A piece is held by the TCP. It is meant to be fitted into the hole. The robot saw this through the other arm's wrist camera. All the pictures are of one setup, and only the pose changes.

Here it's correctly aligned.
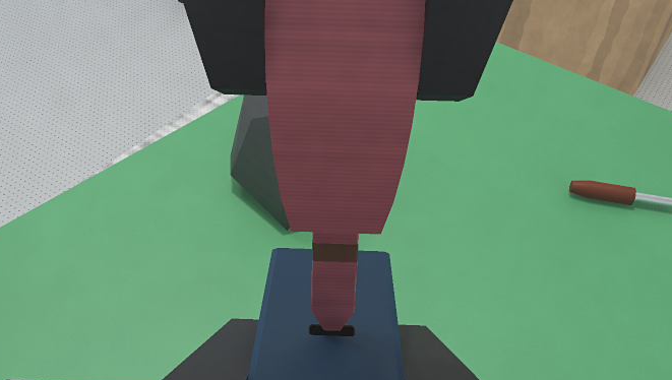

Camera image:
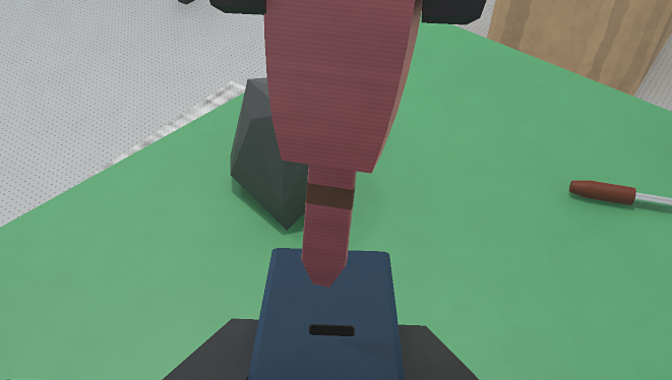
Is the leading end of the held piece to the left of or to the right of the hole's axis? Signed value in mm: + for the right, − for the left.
-1

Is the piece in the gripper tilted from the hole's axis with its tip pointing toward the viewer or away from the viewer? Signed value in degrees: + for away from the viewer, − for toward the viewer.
-5.2

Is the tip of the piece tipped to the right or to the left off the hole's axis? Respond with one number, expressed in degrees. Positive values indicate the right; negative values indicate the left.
-3.3

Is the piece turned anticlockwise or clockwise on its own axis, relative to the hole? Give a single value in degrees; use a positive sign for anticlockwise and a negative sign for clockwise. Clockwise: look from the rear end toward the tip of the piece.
-11.1
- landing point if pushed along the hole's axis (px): [320, 329]

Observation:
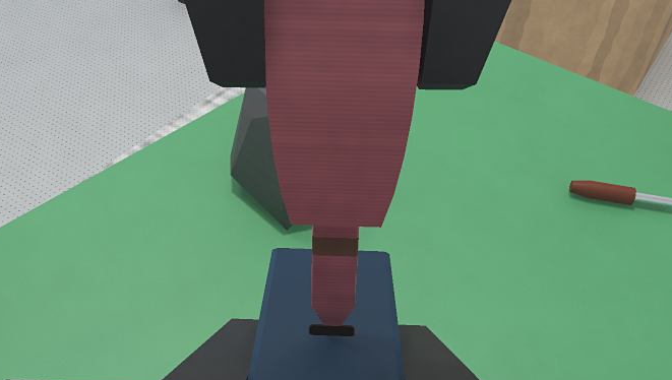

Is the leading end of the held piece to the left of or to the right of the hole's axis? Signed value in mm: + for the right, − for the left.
0

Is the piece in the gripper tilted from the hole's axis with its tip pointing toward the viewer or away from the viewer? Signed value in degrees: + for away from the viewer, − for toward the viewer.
-0.2

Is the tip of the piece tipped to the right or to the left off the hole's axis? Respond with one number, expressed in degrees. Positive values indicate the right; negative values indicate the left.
+0.2

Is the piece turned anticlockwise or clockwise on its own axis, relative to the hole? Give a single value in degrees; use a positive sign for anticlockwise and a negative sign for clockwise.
0.0
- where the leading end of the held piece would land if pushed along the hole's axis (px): [332, 330]

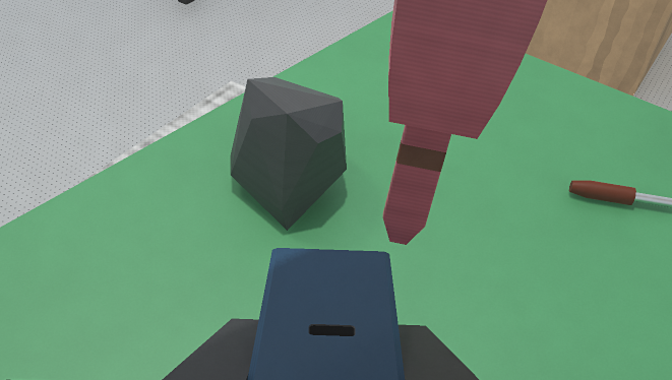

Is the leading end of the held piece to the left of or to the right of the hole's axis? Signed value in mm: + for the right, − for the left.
+6

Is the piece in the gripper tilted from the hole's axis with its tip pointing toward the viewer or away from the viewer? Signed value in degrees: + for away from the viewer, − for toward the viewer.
-1.6

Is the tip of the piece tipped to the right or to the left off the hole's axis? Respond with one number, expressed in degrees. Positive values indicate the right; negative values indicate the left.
-8.5

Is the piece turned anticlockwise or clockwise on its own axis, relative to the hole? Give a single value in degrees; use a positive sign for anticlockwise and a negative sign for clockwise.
-3.8
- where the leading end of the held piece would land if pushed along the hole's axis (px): [391, 308]

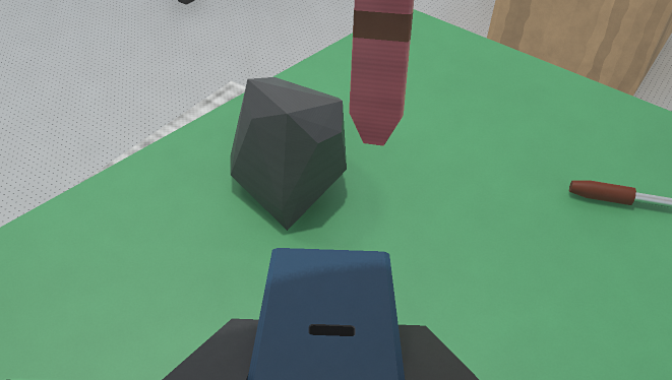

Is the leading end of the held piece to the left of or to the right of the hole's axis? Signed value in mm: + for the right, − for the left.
+3

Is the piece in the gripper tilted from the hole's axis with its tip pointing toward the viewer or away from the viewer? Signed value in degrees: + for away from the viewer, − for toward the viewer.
-0.1

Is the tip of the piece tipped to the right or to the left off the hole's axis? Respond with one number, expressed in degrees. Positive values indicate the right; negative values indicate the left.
-0.2

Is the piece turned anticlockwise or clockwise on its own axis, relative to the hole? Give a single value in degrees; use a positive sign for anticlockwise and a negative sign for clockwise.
-14.8
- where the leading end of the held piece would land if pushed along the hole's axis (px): [360, 344]

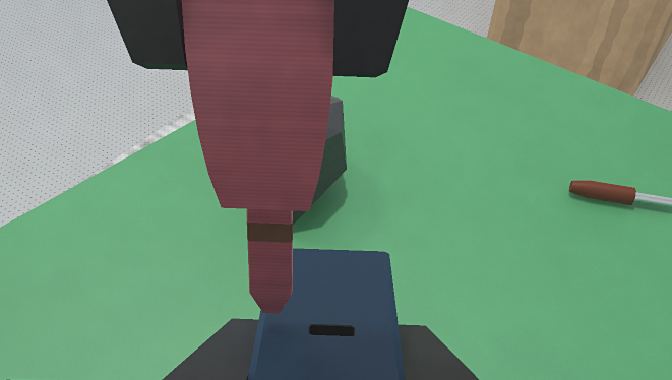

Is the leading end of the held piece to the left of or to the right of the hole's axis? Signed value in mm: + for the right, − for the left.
-7

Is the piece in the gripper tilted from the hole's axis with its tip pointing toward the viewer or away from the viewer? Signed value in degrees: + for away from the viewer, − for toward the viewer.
-2.0

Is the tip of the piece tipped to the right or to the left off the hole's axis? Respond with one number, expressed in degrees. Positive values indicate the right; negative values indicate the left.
-0.1

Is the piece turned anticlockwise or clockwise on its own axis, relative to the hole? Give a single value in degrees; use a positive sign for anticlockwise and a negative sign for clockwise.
-0.8
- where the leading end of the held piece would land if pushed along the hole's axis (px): [271, 322]

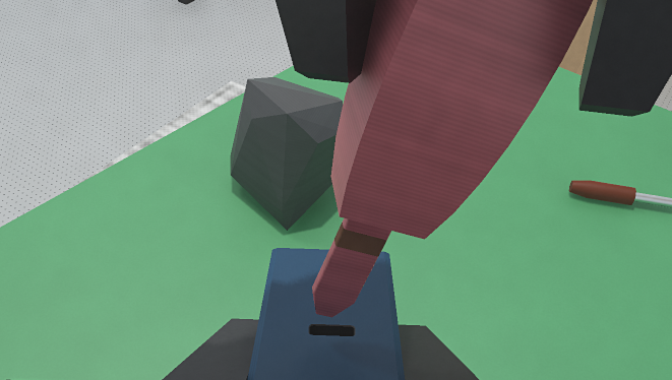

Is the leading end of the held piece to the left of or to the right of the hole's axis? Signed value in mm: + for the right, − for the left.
-1

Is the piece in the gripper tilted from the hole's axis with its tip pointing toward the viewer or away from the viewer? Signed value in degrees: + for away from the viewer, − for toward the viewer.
+3.7

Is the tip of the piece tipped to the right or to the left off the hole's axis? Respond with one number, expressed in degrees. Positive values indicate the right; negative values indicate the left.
-19.2

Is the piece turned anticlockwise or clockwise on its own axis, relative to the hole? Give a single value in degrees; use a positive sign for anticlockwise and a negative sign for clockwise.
+8.0
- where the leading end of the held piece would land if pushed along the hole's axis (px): [323, 337]

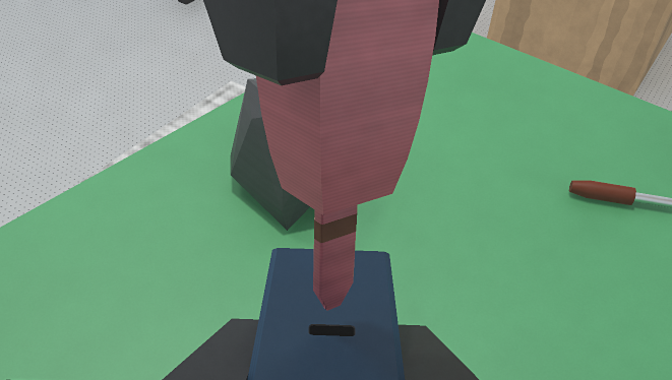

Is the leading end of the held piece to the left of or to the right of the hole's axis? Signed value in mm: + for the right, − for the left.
0

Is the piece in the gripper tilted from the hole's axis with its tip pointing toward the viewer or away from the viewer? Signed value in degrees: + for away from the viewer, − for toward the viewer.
0.0

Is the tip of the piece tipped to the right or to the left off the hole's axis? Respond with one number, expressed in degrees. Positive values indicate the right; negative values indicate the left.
0.0

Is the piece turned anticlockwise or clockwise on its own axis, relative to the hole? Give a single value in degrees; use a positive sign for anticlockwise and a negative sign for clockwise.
+37.6
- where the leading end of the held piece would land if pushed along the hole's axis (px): [331, 322]
